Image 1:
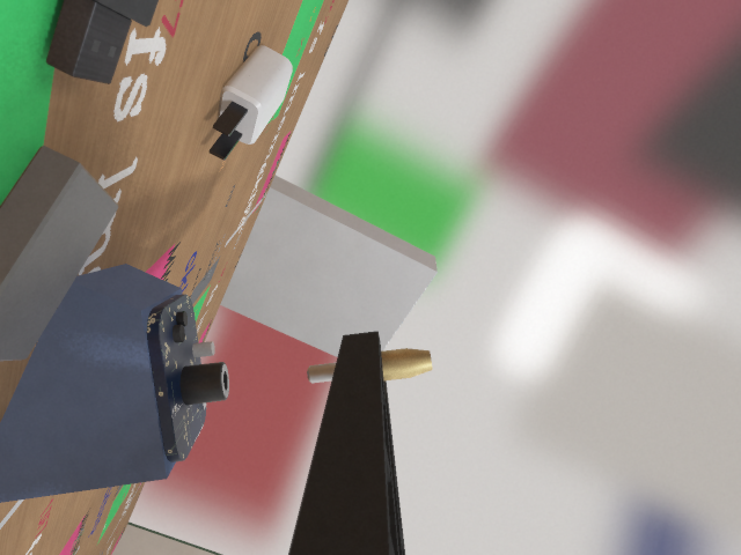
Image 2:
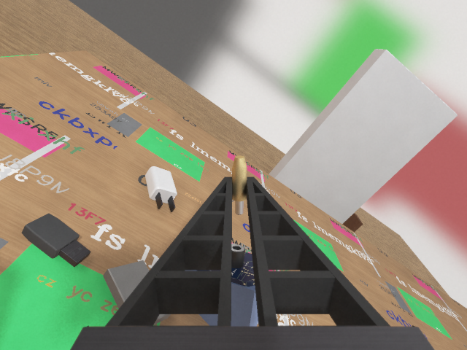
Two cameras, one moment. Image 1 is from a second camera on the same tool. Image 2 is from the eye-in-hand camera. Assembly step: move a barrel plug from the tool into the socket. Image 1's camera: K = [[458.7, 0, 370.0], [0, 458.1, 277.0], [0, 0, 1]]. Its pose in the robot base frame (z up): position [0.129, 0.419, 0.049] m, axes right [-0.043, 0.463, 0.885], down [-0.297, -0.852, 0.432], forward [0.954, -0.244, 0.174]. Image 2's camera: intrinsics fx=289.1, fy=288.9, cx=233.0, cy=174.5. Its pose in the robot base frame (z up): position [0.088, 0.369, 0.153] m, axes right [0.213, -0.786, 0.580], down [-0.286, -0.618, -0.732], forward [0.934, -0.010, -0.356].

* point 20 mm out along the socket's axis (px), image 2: (240, 220)
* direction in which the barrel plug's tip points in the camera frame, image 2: [0.00, 0.94, 0.35]
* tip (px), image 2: (239, 213)
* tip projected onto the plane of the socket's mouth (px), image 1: (223, 385)
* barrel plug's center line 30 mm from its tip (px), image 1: (403, 363)

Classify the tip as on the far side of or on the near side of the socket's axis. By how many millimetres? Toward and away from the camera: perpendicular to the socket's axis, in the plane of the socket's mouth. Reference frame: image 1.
near side, 3.8 mm
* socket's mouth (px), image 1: (225, 380)
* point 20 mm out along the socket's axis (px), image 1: (289, 373)
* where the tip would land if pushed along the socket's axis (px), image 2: (234, 250)
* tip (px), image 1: (308, 374)
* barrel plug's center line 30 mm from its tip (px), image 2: (239, 170)

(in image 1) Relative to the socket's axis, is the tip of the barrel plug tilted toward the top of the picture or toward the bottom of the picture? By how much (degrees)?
0°

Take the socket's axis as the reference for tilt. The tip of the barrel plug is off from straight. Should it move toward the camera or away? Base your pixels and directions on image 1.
toward

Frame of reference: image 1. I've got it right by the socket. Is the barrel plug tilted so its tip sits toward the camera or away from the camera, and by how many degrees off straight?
Tip away from the camera, 10°
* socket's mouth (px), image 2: (236, 247)
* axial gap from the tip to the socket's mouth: 26.2 mm
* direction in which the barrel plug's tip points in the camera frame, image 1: [-0.99, 0.13, 0.06]
